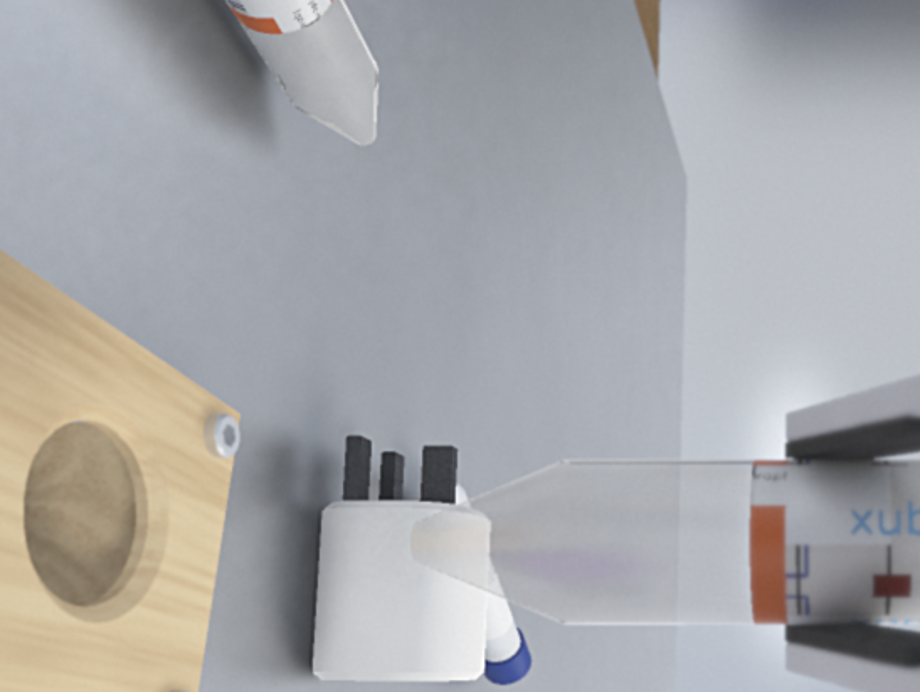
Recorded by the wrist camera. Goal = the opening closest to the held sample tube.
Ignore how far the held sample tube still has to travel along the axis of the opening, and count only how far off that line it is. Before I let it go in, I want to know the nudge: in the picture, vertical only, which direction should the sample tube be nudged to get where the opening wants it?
Up
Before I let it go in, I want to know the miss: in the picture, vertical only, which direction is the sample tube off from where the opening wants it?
Down
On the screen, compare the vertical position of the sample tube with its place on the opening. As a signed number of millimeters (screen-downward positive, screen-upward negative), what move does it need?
-3.3 mm
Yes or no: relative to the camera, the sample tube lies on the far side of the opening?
Yes
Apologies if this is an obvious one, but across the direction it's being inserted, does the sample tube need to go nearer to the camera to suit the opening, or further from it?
nearer
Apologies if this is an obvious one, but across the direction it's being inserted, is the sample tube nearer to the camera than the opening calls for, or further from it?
further
